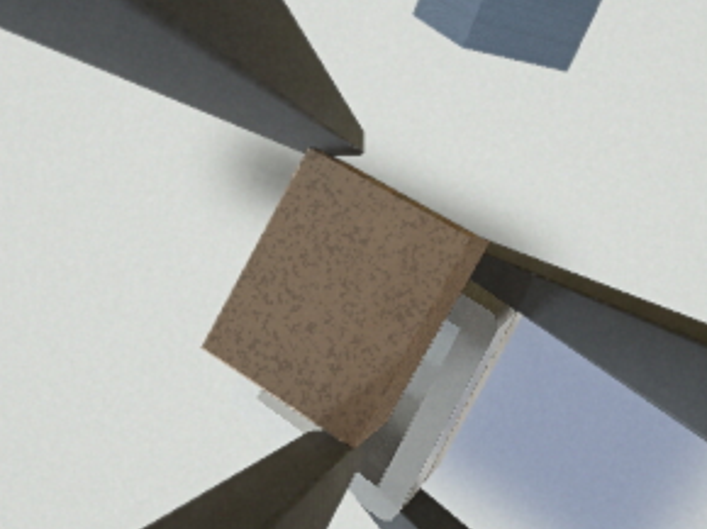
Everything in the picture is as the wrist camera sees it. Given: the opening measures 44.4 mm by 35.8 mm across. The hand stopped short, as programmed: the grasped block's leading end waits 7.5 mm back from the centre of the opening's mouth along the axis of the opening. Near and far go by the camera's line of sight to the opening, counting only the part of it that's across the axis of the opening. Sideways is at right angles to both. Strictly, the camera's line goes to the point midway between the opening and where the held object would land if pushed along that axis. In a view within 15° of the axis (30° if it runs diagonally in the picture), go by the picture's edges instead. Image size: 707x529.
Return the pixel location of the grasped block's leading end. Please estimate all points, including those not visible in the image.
(368, 290)

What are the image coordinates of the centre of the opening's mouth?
(350, 366)

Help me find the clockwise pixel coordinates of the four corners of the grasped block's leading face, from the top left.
(350, 167), (486, 242), (386, 417), (258, 335)

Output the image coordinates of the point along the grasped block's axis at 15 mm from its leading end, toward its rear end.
(348, 293)

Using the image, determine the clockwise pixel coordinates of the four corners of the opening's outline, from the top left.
(322, 242), (460, 328), (377, 487), (256, 398)

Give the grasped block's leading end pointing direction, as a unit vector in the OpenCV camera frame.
[0.27, 0.04, 0.96]

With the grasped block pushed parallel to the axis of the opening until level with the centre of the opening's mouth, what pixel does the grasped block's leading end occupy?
(383, 282)

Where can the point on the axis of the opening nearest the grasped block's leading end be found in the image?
(334, 377)

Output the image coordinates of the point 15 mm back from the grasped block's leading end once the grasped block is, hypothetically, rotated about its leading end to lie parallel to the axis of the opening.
(333, 309)

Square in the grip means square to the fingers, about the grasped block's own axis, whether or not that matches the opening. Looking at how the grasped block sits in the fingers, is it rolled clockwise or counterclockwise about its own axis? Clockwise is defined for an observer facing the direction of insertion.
Clockwise

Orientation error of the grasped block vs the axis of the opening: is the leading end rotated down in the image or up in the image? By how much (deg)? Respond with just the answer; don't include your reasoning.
4° down

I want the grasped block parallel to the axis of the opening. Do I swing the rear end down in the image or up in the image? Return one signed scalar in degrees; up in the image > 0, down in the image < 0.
-4

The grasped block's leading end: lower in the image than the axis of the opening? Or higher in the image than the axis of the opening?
Higher

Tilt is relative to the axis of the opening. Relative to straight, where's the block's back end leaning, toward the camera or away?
It's leaning toward the camera.

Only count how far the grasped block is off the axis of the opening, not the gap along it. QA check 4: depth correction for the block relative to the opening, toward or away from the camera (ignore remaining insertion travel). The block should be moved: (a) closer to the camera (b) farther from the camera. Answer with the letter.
b

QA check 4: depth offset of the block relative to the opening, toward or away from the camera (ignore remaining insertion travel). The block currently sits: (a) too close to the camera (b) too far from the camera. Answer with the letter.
a
